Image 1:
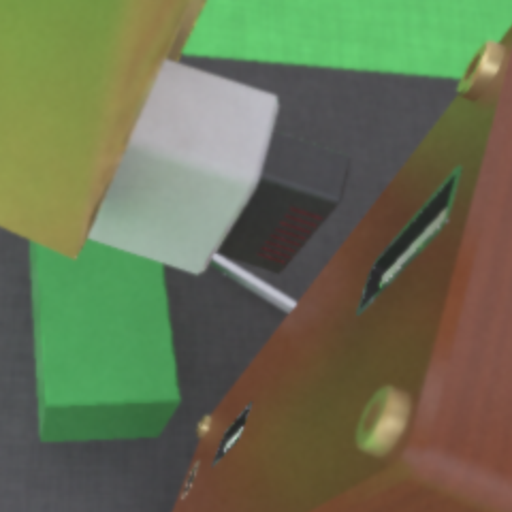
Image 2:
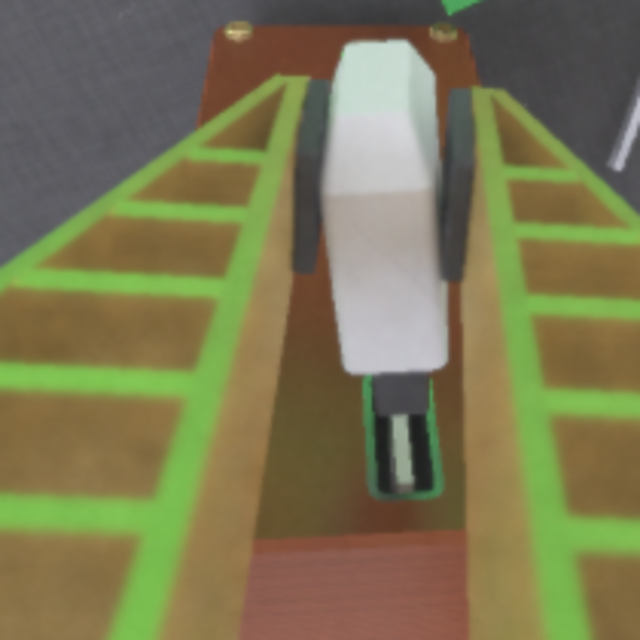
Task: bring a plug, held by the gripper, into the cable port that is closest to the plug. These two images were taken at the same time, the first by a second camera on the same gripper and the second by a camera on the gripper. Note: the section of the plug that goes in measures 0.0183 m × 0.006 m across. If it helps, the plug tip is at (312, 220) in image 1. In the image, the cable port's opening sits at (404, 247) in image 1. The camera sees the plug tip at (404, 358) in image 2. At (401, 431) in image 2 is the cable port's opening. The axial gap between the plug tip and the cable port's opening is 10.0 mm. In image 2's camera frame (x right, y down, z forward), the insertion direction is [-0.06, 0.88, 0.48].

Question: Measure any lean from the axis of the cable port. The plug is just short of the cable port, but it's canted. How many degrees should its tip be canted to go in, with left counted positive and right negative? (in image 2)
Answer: +6°
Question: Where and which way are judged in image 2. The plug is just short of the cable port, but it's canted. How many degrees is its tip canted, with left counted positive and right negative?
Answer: -6°
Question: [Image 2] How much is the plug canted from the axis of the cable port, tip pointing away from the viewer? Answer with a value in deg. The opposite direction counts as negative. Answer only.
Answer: 3
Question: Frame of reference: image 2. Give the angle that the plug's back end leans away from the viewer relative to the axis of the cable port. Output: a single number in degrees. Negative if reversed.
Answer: -3
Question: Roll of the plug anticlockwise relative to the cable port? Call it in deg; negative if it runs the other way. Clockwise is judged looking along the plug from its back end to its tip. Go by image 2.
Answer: -5
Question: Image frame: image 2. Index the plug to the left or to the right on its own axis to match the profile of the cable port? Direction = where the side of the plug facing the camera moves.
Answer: right
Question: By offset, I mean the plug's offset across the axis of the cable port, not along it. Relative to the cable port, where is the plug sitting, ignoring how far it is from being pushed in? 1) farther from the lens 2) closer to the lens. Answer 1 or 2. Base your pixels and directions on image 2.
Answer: 1
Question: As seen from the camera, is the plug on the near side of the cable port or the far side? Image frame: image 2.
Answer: far
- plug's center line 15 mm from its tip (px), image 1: (185, 178)
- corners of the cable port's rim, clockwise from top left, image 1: (457, 171), (443, 222), (359, 310), (373, 266)
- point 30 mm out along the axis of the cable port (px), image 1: (151, 143)
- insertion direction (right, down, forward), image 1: [0.91, 0.40, -0.07]
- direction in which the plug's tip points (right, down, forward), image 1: [0.95, 0.31, 0.01]
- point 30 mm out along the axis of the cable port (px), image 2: (410, 230)
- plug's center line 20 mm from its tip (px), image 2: (390, 225)
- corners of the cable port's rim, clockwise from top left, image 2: (370, 377), (422, 375), (435, 491), (377, 494)
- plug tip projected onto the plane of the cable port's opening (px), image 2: (401, 419)
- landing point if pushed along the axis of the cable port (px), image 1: (396, 255)
